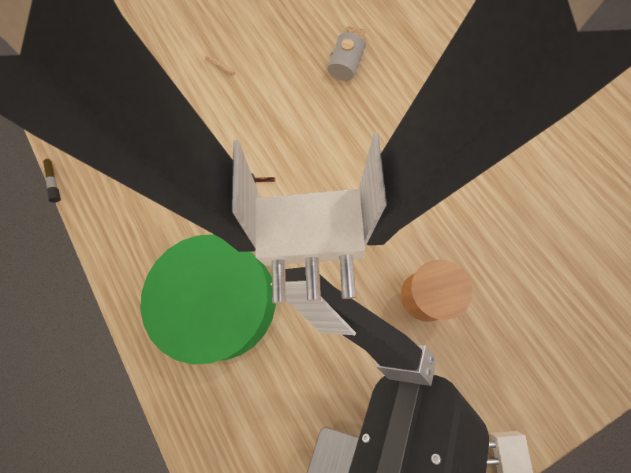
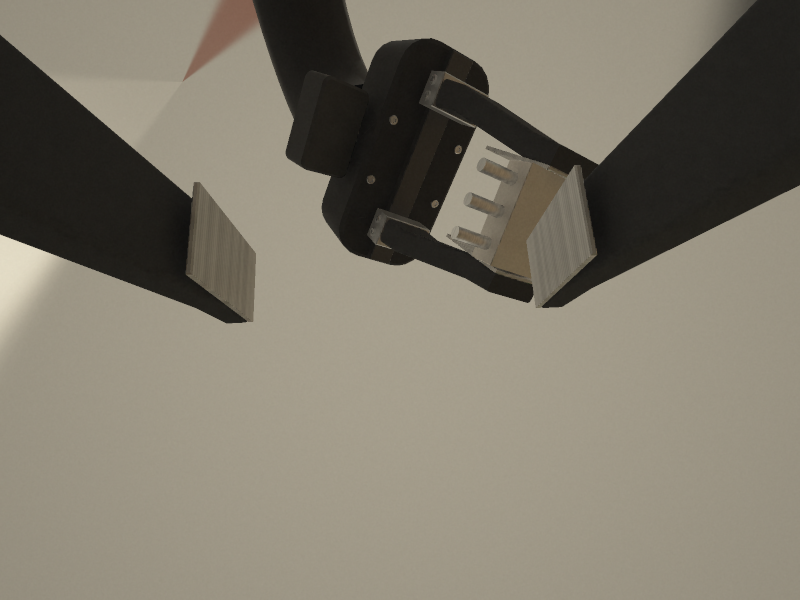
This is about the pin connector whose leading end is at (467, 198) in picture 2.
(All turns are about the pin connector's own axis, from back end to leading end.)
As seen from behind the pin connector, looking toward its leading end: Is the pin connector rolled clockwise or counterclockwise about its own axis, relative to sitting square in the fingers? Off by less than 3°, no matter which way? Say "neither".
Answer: clockwise
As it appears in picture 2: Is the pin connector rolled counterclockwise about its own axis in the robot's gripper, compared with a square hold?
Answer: yes
